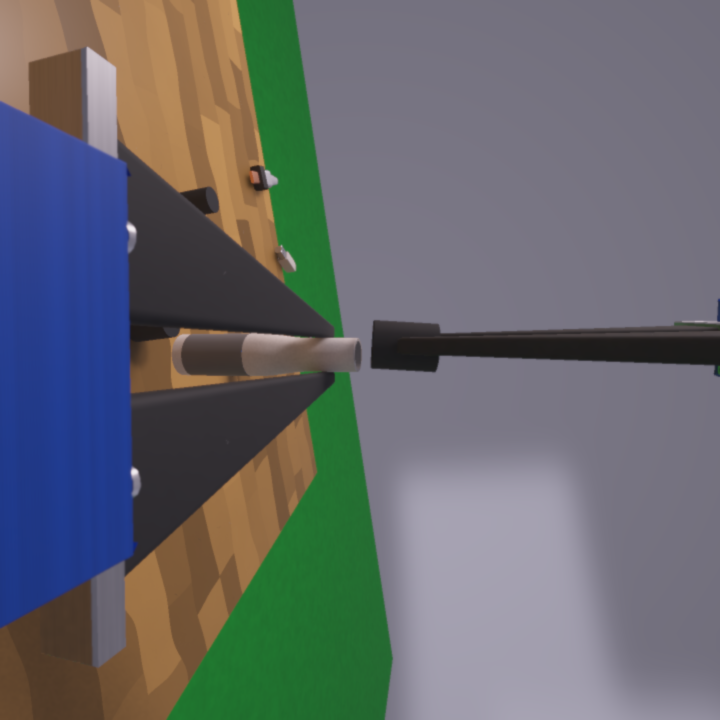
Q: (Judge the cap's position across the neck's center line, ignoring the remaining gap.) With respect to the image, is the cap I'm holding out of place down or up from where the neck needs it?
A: up
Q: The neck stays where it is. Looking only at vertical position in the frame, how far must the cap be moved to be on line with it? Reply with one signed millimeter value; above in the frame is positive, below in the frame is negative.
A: -3.7 mm
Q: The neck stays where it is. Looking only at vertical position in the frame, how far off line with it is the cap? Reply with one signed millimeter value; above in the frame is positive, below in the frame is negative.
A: +3.7 mm
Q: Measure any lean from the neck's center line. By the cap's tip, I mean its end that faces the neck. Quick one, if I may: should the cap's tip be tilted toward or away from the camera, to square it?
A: Away
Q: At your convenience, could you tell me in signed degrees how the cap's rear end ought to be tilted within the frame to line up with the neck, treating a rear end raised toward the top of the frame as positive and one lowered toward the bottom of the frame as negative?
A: +3.5°
